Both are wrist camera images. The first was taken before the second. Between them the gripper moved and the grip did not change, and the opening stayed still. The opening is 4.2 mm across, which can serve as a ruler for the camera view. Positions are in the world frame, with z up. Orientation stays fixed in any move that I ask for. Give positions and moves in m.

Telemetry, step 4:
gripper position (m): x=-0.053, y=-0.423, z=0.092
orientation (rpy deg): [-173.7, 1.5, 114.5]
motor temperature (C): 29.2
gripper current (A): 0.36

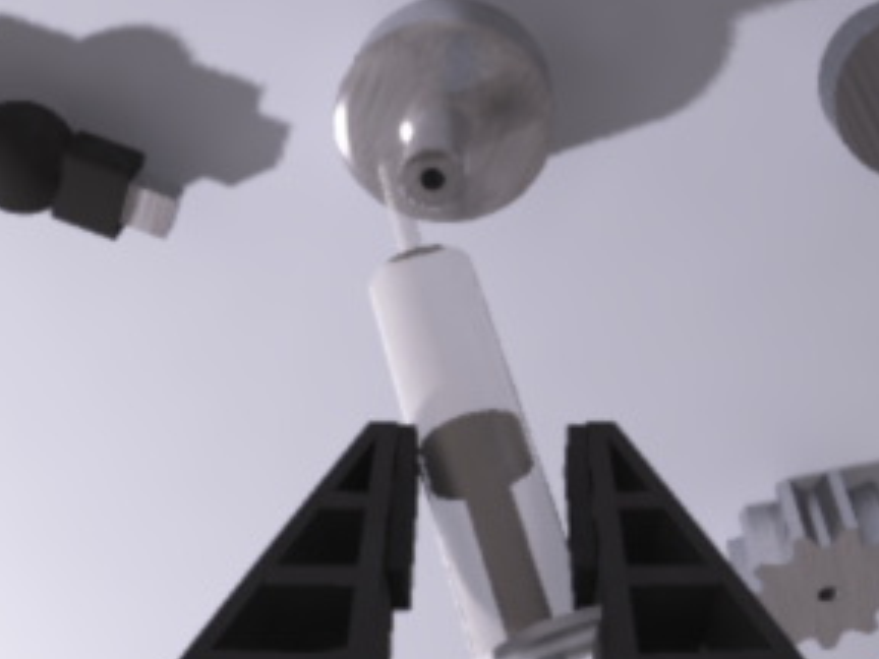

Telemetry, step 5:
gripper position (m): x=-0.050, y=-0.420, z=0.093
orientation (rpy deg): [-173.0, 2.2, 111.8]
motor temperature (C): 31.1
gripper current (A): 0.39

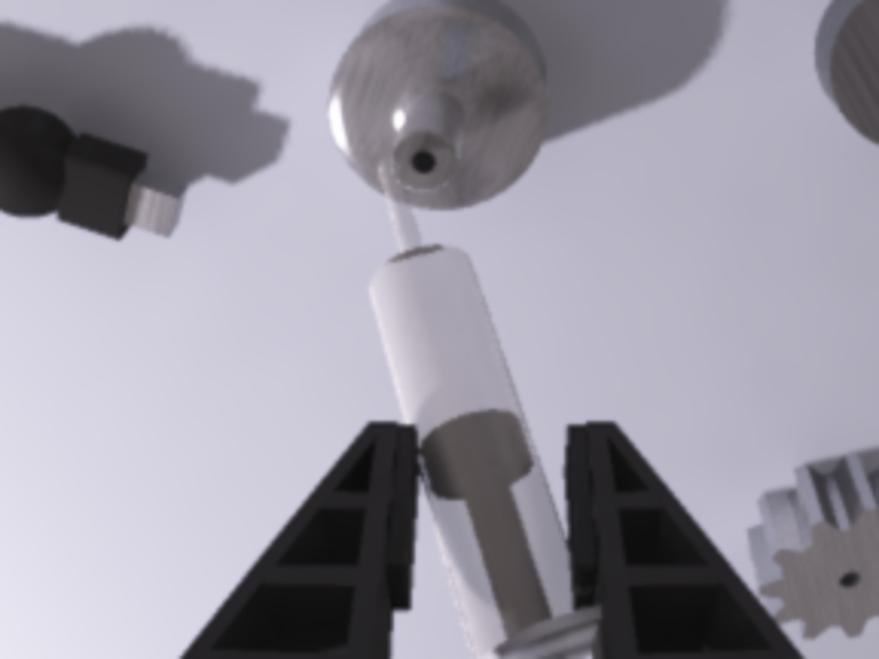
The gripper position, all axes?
x=-0.050, y=-0.420, z=0.093
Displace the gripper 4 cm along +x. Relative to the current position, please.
x=0.040, y=0.000, z=0.000
